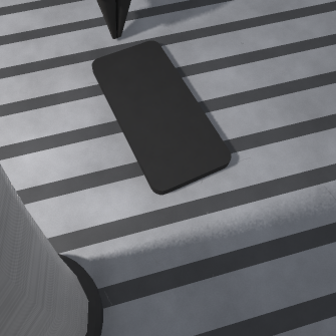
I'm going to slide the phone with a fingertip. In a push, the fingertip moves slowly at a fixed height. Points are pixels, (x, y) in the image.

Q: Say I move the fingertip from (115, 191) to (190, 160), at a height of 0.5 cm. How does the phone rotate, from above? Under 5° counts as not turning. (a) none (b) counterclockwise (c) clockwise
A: b
